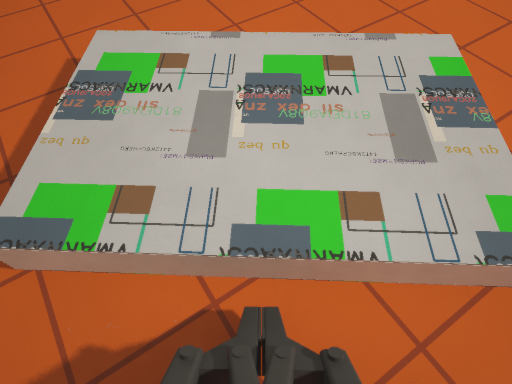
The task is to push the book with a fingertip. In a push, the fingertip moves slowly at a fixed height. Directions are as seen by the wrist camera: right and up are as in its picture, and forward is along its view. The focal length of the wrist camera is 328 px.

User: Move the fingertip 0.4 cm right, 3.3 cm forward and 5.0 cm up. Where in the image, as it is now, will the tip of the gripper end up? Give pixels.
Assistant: [268, 190]

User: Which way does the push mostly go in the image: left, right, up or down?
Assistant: up

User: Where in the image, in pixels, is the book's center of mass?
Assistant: [267, 133]

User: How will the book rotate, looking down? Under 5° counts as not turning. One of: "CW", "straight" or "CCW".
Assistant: straight
